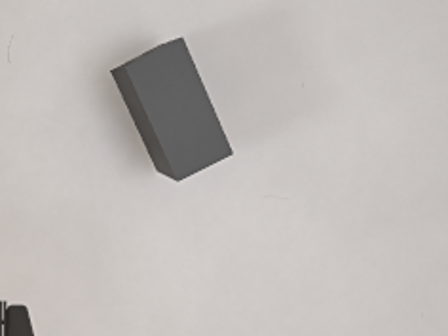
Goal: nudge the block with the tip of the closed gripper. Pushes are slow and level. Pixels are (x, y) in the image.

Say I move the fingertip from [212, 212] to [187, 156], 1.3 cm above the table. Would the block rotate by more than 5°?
No

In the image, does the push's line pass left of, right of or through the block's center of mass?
Through it

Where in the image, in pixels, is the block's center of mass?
[168, 110]

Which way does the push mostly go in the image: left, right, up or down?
up
